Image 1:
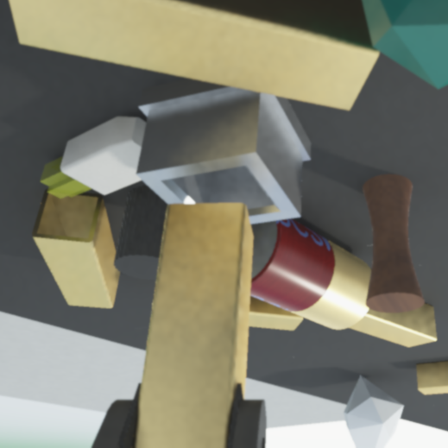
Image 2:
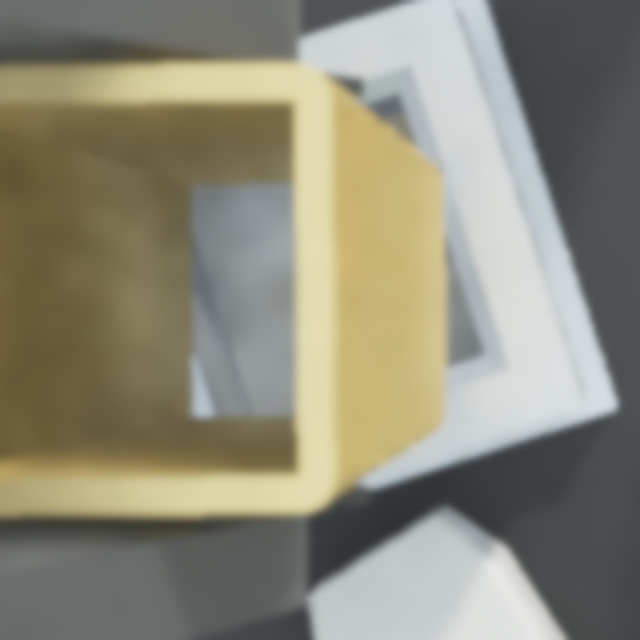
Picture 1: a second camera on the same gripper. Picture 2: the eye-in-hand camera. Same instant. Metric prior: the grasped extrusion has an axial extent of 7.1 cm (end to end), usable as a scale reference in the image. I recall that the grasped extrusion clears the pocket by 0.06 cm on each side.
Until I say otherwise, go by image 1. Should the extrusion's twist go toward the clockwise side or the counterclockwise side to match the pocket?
counterclockwise

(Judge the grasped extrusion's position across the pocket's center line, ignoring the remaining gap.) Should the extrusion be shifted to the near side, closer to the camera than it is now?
Yes

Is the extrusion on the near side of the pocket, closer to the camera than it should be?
No

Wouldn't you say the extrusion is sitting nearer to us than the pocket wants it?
No

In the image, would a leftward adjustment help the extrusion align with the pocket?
No

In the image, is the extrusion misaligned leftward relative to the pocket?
Yes

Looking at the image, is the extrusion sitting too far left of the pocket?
Yes
